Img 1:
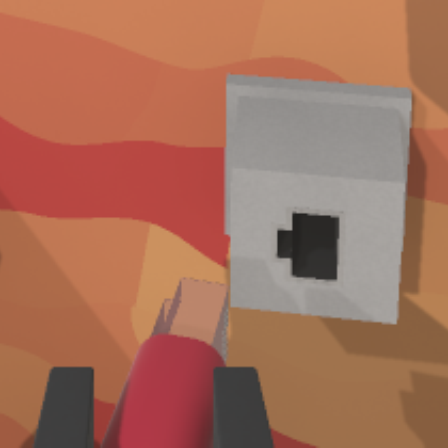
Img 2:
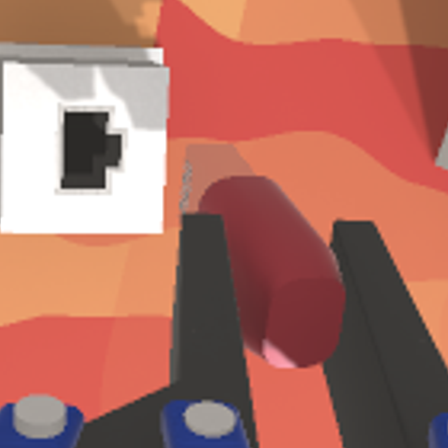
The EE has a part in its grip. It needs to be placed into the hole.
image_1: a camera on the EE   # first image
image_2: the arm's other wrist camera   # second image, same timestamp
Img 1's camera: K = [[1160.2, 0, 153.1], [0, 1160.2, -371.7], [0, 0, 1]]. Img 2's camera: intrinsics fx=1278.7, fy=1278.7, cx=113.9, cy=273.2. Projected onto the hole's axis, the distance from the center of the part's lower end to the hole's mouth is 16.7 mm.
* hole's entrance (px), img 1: (314, 246)
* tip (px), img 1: (204, 321)
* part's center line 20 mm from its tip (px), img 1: (173, 421)
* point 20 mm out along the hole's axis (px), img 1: (314, 365)
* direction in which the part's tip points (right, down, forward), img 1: [0.23, -0.02, 0.97]
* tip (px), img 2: (203, 180)
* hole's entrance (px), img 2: (84, 150)
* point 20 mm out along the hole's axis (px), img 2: (103, 169)
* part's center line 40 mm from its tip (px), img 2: (303, 322)
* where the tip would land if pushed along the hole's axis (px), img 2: (180, 163)
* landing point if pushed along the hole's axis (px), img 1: (214, 227)
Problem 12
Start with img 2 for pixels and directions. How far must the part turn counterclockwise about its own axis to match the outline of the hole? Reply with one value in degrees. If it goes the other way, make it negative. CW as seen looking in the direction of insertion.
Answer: -0.4
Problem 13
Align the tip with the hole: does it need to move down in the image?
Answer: no
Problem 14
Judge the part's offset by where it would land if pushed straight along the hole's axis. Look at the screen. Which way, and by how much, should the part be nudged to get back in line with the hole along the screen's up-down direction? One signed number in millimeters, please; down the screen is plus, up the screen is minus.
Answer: -2.4 mm
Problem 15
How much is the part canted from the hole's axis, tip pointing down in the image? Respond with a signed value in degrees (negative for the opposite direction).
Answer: -15.3
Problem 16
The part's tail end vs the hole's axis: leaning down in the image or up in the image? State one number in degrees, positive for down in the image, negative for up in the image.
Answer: 15.3
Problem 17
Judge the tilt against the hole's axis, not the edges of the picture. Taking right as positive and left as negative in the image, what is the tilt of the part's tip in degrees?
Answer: -4.8°
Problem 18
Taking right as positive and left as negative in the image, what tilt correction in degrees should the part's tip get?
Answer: 4.8°
